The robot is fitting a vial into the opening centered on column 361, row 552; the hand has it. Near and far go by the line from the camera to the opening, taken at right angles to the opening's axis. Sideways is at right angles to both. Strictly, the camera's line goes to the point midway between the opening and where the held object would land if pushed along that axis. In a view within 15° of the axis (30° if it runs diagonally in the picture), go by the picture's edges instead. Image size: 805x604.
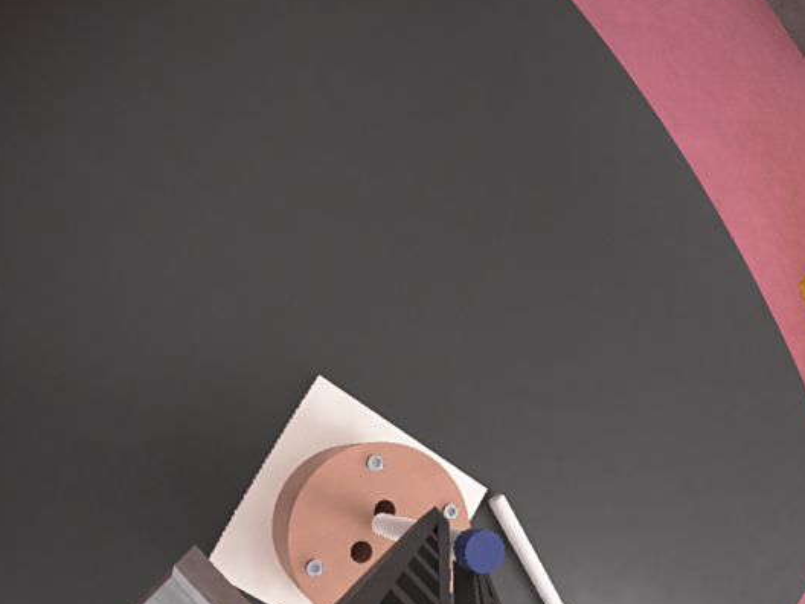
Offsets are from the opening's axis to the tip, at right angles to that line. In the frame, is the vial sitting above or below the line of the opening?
Above

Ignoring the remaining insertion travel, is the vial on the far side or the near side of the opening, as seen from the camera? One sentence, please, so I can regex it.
It is on the far side.

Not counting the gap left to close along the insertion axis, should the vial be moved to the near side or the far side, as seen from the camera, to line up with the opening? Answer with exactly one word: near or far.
near

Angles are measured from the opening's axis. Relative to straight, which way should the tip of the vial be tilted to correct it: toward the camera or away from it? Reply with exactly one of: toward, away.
toward

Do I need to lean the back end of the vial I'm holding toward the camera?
No.
